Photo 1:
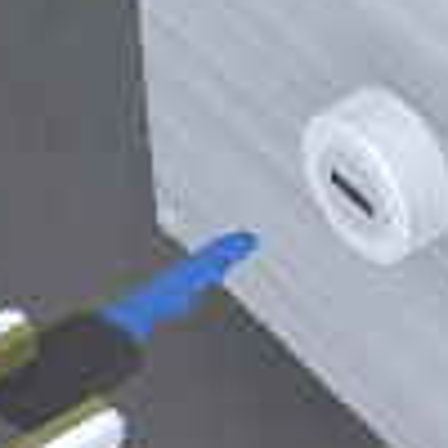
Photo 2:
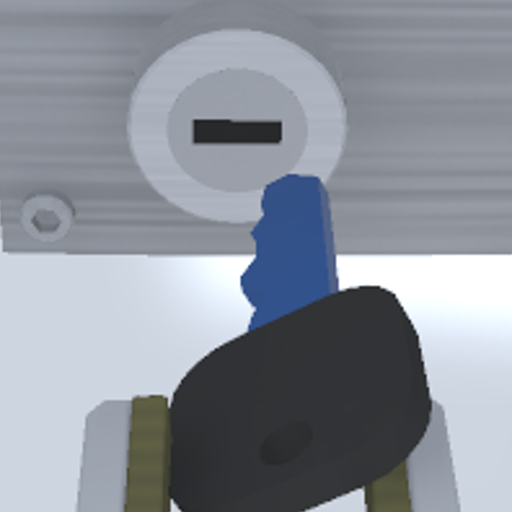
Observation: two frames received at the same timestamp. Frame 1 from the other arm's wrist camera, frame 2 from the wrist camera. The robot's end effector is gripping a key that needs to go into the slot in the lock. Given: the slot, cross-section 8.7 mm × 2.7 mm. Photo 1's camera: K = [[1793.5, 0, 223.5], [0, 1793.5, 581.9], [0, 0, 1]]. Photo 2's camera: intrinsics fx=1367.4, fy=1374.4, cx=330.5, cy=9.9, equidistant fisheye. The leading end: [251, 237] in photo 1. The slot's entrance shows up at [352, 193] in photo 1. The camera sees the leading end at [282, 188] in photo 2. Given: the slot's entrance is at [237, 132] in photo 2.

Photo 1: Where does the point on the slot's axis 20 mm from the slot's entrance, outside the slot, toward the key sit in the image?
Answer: [235, 269]
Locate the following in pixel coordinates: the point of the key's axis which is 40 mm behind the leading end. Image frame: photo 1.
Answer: [9, 406]
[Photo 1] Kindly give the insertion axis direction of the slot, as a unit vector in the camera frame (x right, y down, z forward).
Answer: [0.78, -0.56, 0.29]
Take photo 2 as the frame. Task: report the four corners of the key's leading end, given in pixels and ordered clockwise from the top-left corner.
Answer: [265, 185], [289, 173], [299, 190], [275, 202]
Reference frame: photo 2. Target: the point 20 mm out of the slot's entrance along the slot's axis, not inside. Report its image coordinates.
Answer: [236, 245]
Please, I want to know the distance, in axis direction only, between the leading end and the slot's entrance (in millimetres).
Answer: 14 mm
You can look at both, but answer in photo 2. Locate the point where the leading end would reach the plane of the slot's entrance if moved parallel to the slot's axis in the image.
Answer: [278, 113]
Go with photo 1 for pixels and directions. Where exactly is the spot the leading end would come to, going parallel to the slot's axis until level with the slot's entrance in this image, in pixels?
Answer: [331, 185]
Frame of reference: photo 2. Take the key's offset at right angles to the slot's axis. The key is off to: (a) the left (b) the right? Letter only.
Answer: b
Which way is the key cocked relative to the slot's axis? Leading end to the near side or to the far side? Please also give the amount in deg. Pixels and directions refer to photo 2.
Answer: far side, 3 degrees
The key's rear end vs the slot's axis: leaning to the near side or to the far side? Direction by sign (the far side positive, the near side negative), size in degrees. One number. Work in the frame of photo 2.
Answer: -3
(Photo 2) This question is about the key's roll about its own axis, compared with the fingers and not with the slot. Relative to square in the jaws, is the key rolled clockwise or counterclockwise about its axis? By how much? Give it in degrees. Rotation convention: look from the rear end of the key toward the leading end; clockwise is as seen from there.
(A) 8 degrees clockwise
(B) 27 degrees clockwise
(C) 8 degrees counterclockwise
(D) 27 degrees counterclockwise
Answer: D
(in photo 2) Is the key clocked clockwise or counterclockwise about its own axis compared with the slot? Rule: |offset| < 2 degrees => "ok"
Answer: counterclockwise
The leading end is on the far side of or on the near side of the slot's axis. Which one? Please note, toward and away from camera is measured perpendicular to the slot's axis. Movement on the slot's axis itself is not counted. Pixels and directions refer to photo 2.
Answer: near side
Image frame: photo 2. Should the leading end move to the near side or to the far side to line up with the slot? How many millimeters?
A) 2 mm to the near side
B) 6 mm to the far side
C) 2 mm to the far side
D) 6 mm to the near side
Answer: C
